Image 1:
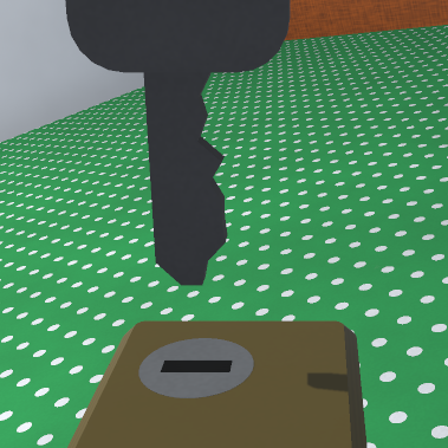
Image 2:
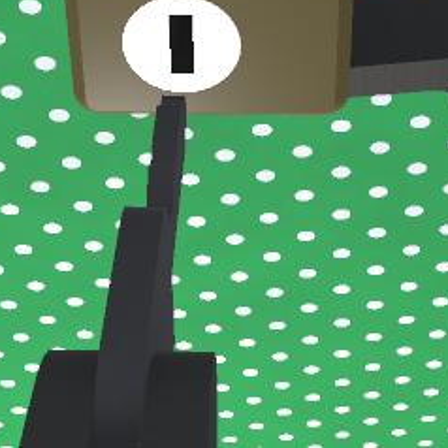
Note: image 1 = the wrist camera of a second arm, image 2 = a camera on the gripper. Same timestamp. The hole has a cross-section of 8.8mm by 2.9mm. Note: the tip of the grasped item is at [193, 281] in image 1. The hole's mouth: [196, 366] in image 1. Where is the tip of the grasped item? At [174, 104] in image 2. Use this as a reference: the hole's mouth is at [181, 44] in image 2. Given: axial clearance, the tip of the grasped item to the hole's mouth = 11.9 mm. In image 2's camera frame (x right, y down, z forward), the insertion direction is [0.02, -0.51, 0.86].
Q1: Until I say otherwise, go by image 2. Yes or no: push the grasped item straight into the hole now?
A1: Yes. It's lined up and straight, so push it straight in.
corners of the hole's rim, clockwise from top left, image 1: [164, 360], [232, 360], [230, 372], [160, 372]
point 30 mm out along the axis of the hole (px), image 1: [185, 138]
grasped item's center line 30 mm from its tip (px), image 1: [181, 36]
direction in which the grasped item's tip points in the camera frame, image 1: [0.00, 0.96, 0.27]
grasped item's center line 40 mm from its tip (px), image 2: [137, 395]
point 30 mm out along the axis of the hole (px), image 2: [161, 217]
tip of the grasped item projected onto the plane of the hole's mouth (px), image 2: [181, 43]
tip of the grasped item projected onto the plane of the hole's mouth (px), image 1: [197, 366]
